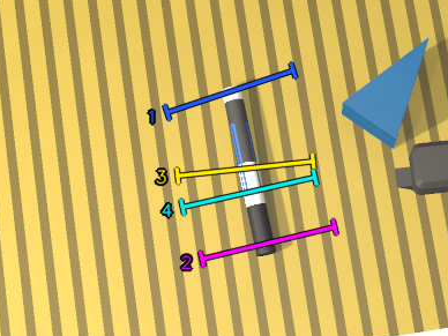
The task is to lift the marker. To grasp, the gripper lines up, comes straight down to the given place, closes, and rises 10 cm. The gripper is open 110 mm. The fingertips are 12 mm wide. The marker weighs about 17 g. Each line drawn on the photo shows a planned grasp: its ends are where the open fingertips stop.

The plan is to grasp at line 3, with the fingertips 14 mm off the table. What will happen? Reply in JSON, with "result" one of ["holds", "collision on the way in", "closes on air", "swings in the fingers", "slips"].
{"result": "slips"}
